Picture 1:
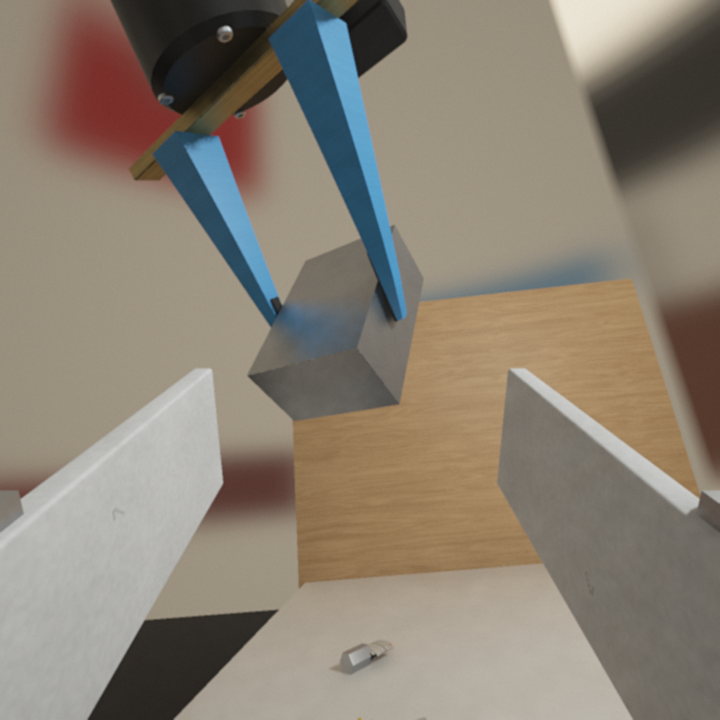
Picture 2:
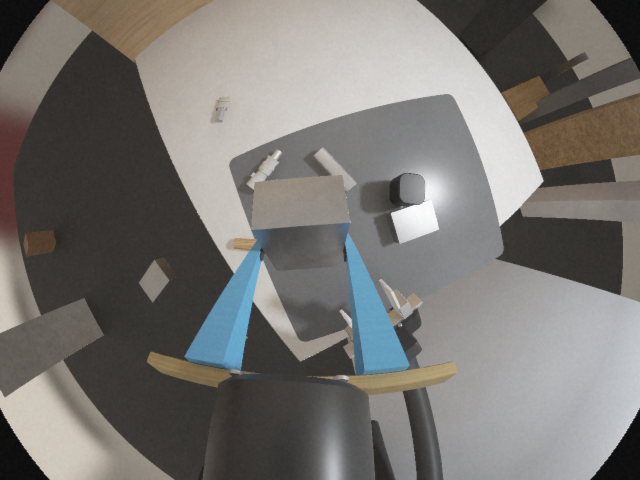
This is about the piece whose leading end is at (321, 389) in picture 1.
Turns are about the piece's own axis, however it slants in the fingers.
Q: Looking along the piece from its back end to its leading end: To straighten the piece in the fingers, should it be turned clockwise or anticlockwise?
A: clockwise

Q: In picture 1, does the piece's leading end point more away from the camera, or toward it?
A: toward

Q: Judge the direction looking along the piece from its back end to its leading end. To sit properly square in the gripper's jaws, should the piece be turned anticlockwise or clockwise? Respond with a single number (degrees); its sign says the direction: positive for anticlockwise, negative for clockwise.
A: -4.7
